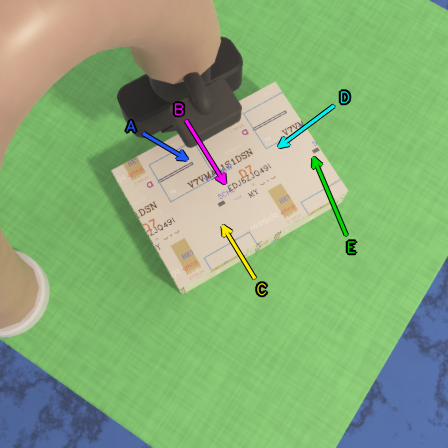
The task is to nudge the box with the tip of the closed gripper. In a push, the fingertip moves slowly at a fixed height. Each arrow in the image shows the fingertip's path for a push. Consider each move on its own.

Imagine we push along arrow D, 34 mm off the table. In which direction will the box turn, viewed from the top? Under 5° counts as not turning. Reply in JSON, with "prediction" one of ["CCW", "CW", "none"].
{"prediction": "none"}

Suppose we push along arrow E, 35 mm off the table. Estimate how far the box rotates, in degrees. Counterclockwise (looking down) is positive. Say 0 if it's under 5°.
22
